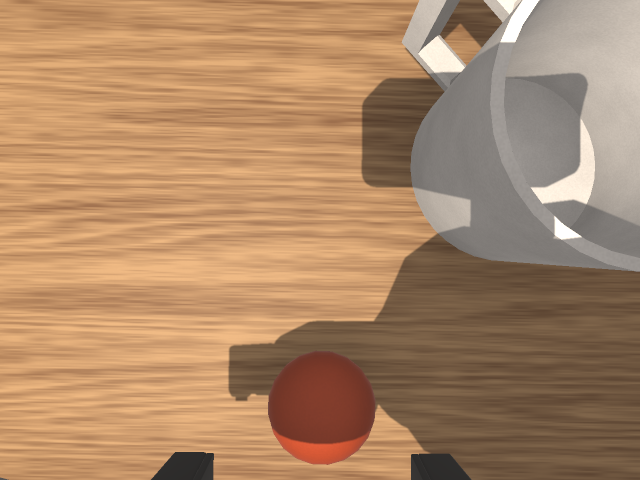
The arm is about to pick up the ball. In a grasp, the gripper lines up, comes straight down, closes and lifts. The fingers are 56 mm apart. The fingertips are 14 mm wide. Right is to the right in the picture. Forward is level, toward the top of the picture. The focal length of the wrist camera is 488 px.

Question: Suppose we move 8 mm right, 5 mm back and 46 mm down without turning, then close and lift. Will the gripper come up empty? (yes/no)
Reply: yes

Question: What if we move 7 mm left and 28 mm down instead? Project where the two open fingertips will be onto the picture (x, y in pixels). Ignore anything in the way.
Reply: [209, 436] and [373, 437]

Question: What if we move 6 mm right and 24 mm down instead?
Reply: [246, 442] and [413, 443]
